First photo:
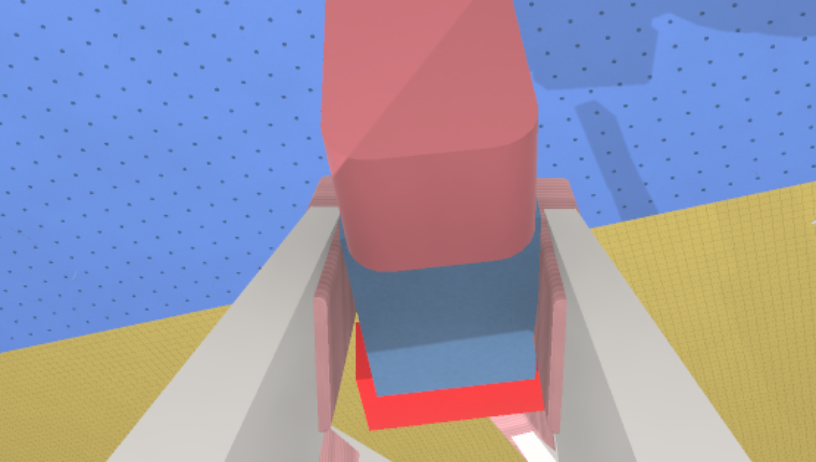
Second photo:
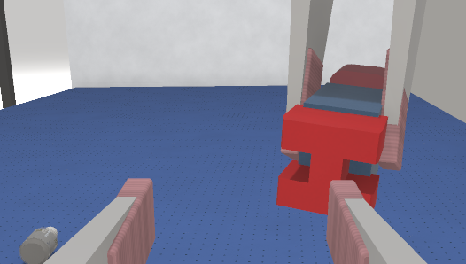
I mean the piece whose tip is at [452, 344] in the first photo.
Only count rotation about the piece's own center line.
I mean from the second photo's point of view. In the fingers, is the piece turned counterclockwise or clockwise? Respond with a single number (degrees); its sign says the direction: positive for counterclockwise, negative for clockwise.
-6
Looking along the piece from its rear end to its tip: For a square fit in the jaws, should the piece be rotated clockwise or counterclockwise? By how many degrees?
Clockwise, 6 degrees
